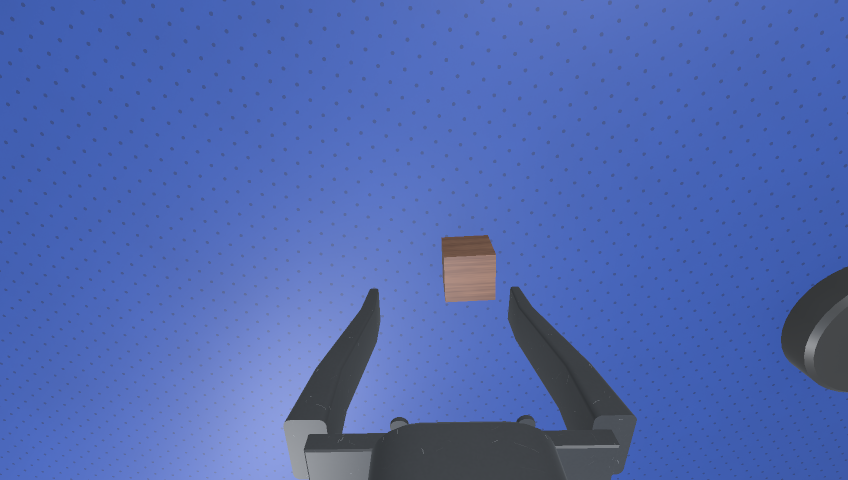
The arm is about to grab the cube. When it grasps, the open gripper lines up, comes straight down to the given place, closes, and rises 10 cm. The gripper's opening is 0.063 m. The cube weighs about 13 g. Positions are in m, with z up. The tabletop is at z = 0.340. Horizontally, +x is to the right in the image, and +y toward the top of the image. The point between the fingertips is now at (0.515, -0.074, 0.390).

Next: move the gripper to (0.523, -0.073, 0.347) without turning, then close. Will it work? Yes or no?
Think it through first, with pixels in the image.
Open fingertips: (399, 263) and (505, 262)
Their height above the table: 0.007 m
Way in: clear.
The fingers overlap it by 0.021 m from their tips.
Width at the pads: 0.027 m
Once gripped, the pads press on it head-on.
Weight: about 13 g
Center of mass: (467, 267), 0.001 m horizontally from the middle of where it's gripped
The pads can hold that.
Answer: Yes

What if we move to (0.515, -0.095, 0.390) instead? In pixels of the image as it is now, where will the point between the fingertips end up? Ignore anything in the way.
(443, 339)

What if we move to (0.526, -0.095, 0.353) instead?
(458, 299)

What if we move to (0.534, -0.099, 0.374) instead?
(476, 325)
